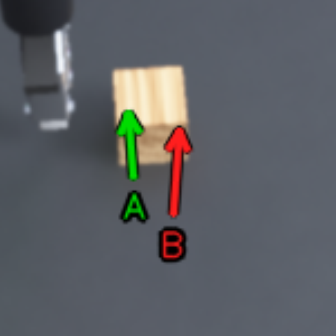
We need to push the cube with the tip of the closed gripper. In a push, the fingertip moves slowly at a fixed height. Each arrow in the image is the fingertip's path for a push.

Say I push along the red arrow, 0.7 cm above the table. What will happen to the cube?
It slides, and turns counterclockwise by about 30° (seen from above).
